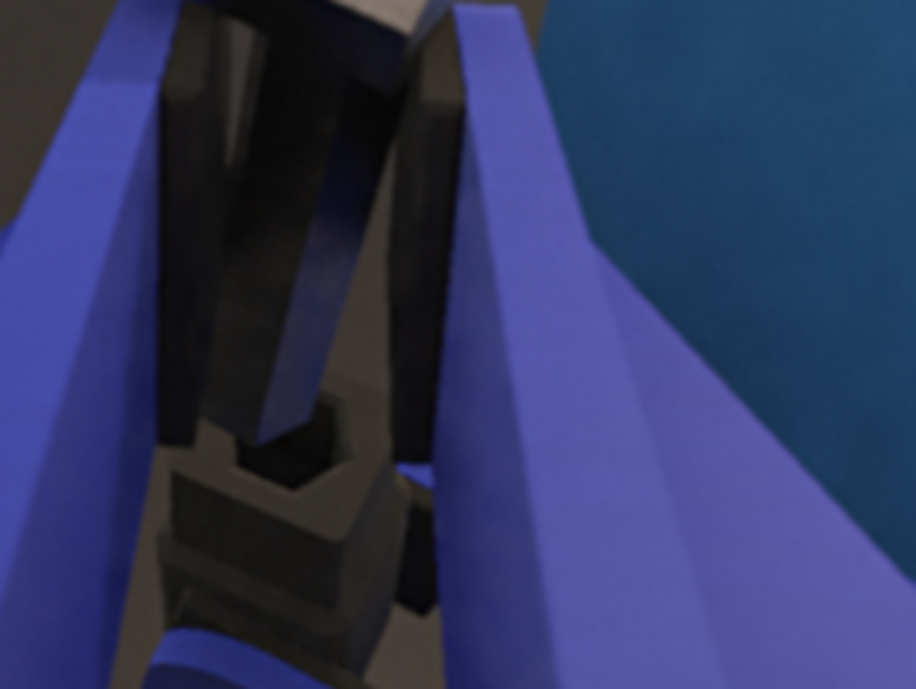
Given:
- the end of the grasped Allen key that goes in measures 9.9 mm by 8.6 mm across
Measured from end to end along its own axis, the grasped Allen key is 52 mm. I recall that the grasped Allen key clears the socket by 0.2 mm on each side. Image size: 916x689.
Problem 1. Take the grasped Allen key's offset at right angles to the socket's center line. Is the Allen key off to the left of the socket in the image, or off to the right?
It's off to the left.

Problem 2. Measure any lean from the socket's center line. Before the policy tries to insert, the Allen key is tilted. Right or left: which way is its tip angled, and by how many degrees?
Left, 6 degrees

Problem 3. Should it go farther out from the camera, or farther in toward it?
Farther out from the camera, 3.3 mm.

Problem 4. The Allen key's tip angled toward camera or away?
away

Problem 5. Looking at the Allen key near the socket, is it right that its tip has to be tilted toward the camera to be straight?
Yes
